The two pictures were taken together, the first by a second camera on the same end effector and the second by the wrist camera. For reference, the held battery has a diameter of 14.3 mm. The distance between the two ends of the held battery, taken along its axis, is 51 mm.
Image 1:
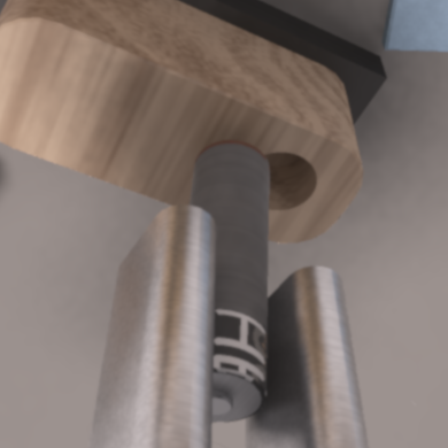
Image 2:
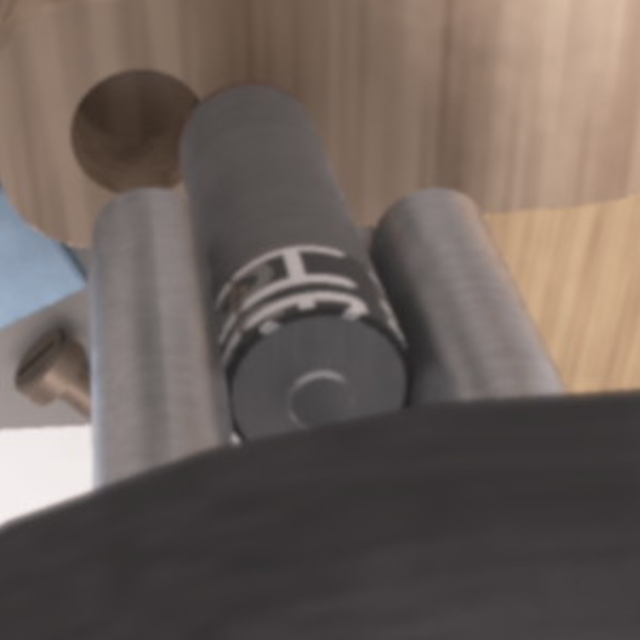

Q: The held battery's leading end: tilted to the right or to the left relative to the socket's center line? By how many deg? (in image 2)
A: 1.2° left

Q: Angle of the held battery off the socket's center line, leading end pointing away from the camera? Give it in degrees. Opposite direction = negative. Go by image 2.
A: 4.3

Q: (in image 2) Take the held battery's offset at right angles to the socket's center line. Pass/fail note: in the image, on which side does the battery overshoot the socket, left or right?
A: Right

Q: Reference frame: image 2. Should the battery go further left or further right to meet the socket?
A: left

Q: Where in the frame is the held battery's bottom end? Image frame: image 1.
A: (231, 167)

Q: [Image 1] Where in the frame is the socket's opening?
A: (279, 182)

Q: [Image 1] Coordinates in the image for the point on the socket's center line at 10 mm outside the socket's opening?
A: (282, 215)

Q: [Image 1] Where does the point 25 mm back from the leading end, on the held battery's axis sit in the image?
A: (225, 266)

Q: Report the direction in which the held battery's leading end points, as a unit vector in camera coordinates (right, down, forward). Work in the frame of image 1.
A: [0.05, -0.70, 0.71]

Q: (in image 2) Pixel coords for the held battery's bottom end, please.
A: (246, 146)

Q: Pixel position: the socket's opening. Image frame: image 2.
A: (139, 134)

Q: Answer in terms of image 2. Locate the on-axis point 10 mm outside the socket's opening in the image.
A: (142, 177)

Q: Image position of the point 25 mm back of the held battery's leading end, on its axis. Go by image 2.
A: (276, 248)

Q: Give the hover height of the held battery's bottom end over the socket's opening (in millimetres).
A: 2.9

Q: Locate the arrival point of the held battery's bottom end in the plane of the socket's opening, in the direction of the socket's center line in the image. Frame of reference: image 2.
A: (243, 134)

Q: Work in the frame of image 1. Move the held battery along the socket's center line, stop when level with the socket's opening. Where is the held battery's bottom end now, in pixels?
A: (231, 158)
